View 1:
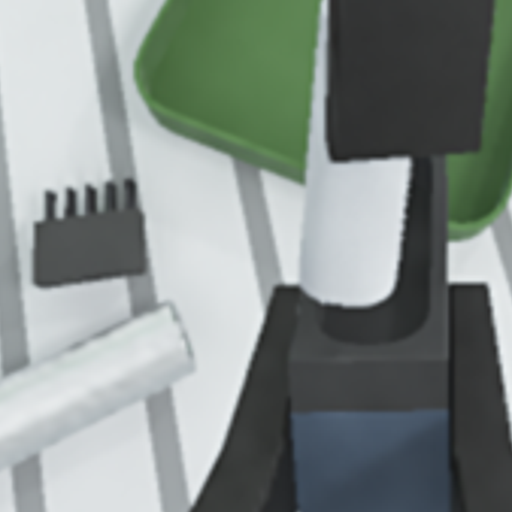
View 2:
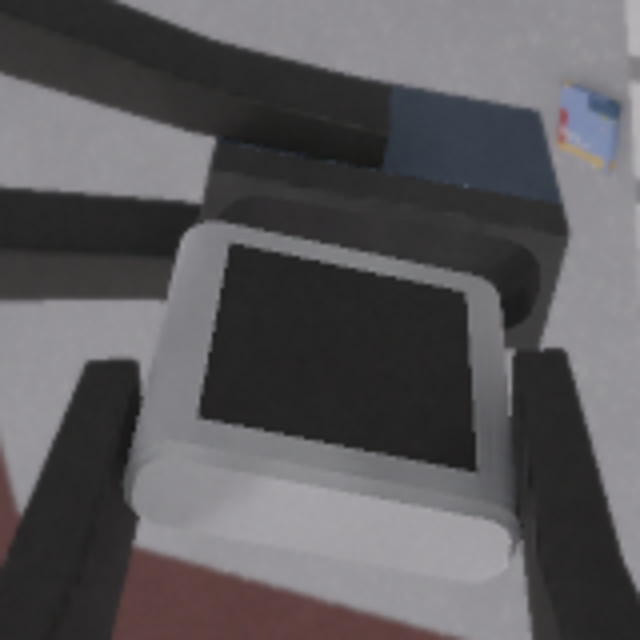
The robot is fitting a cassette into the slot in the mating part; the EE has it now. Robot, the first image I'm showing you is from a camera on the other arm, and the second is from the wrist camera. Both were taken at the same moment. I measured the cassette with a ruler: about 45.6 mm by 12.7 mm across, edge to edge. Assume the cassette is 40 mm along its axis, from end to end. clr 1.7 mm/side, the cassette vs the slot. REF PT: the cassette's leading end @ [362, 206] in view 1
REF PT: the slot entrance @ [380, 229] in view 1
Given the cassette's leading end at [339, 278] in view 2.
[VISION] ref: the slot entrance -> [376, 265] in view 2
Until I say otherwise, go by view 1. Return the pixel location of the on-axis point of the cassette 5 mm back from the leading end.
[365, 176]

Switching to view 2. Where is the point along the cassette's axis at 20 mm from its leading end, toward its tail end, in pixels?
[332, 385]

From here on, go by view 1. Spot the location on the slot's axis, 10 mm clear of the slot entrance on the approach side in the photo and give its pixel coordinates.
[378, 174]

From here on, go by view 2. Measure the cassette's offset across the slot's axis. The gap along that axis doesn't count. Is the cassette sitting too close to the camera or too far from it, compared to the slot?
Too close

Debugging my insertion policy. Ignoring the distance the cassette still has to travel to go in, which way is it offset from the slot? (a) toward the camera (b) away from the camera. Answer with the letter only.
a

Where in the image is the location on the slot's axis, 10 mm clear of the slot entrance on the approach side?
[376, 305]

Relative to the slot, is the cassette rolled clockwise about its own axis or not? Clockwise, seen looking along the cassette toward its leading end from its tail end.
yes

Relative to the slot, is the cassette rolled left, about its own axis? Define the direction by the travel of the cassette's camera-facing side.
no

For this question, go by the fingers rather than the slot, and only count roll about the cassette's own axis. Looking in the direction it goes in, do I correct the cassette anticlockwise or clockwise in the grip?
anticlockwise

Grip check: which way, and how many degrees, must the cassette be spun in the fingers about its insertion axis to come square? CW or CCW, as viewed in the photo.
CCW 16°

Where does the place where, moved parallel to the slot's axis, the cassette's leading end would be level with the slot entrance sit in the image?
[341, 246]

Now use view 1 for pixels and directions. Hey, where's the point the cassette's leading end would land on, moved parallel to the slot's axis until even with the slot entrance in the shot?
[364, 253]

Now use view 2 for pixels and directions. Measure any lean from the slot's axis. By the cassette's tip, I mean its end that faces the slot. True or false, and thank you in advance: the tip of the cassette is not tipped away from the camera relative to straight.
True

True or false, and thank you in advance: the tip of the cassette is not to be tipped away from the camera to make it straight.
False
